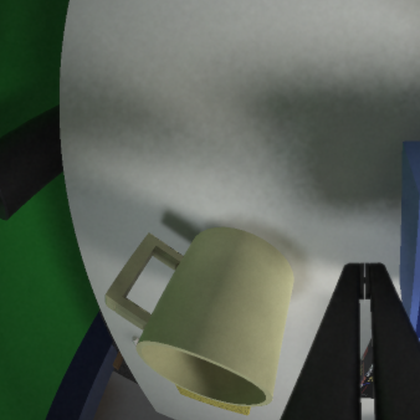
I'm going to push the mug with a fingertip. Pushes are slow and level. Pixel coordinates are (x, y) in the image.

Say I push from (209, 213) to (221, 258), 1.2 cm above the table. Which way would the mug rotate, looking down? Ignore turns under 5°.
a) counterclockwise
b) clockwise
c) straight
c
